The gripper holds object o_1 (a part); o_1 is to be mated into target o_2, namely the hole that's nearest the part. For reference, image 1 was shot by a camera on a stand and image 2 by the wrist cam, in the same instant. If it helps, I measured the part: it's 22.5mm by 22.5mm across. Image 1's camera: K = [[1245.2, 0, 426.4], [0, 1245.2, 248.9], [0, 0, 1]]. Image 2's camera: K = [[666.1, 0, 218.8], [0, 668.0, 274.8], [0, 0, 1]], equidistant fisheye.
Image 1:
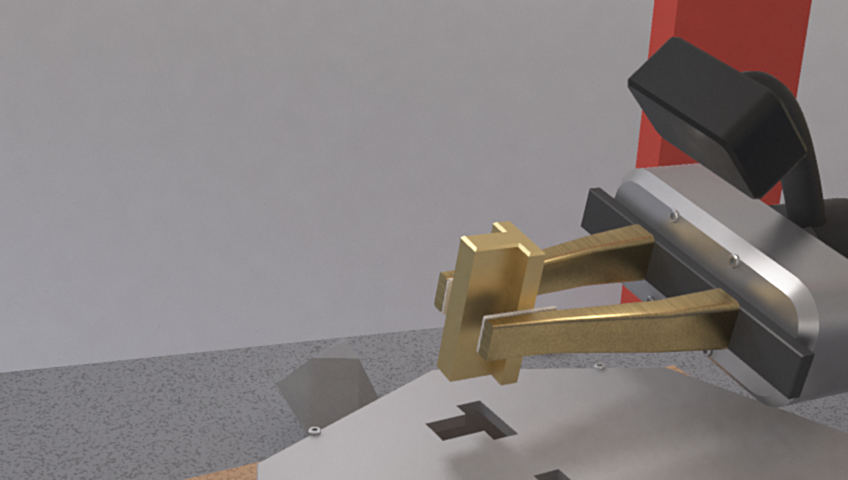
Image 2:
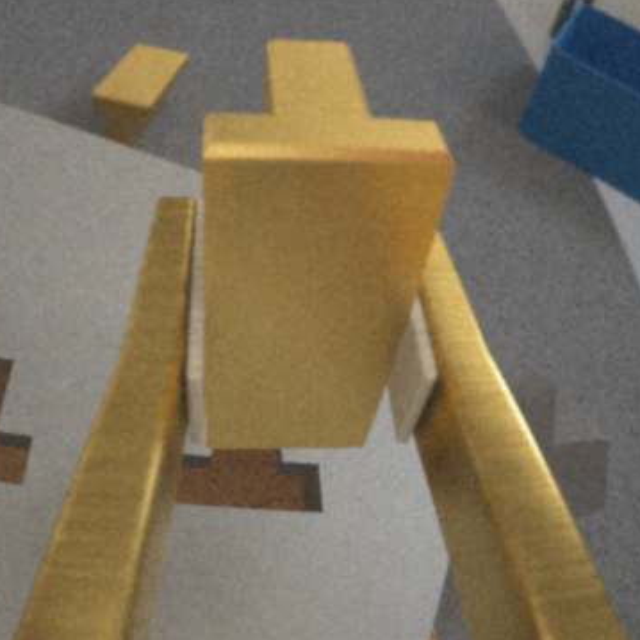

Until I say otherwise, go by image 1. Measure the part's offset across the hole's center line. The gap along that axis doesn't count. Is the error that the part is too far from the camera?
Yes
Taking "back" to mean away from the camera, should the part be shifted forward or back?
forward
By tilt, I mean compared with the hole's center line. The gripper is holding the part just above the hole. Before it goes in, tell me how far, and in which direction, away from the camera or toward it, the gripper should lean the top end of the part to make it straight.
5 degrees, away from the camera
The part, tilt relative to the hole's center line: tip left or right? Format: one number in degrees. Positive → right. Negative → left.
-7
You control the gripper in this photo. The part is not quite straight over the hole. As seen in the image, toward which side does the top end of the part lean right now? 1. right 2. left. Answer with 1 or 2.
1
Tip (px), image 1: [471, 371]
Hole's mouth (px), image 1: [466, 424]
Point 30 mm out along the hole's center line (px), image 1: [471, 345]
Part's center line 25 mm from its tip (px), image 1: [484, 308]
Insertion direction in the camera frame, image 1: [-0.04, 0.93, 0.37]
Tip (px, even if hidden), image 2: [281, 387]
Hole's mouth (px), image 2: [246, 443]
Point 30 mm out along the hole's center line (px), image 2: [285, 330]
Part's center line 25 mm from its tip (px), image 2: [297, 271]
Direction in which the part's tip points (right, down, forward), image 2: [-0.01, 0.70, 0.72]
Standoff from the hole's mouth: 19.2 mm
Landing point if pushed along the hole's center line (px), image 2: [257, 452]
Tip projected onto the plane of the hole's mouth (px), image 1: [468, 420]
